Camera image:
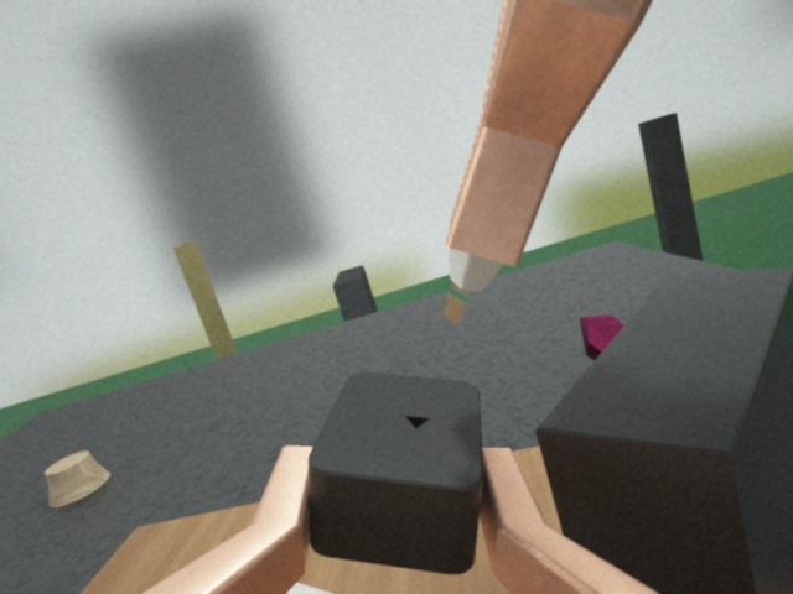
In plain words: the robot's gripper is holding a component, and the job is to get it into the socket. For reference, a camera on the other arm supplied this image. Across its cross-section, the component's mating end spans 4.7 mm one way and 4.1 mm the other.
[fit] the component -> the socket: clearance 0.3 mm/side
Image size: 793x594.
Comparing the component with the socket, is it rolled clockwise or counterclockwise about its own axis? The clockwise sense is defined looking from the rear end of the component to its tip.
Counterclockwise
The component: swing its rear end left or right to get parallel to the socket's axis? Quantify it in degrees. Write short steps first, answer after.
Tip at [454, 319]
10 mm back along its center line: [467, 277]
If it were straight, that would be at [457, 275]
The difference has a component of 10.4 px right
At about 4.73 px/mm, that's 10.4 / 4.73 = 2.2 mm
Its rear end leans asin(2.2 / 10) = 13° that way, so its tip points left
Answer: 13 degrees left
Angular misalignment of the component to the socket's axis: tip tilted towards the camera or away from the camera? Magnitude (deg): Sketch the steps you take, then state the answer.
Tip at [454, 319]
10 mm back along its center line: [467, 277]
If it were straight, that would be at [457, 275]
The difference has a component of 0.4 px towards the camera
At about 1.29 px/mm, that's 0.4 / 1.29 = 0.3 mm
Its rear end leans asin(0.3 / 10) = 2° that way, so its tip points away from the camera
Answer: 2 degrees away
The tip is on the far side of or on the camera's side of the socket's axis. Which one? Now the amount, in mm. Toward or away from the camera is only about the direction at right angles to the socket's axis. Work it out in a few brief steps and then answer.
Tip at [454, 319], socket at [417, 421]
Gap along the axis ≈ 22.0 mm
Pushed straight in, it lands at [447, 407]
Its miss has a component of 16.3 px away from the camera
Scale that way ≈ 2.33 px/mm
Offset = 16.3 / 2.33 = 7.0 mm
Answer: 7.0 mm to the far side
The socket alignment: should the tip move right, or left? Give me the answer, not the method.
Left
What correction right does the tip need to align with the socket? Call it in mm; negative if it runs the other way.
-6.8
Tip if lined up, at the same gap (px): [421, 328]
